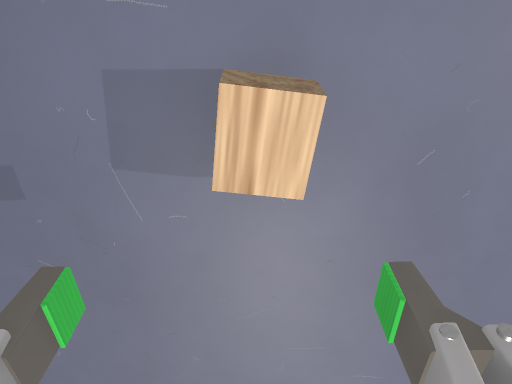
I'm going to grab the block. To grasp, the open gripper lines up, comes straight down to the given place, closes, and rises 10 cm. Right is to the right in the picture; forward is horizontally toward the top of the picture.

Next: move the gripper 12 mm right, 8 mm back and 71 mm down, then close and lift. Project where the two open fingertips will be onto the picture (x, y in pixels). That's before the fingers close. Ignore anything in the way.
(162, 199) and (356, 197)

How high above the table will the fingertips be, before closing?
15 mm

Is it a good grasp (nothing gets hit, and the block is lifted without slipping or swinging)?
No.

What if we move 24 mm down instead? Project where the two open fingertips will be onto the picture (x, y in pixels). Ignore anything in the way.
(103, 244) and (359, 240)
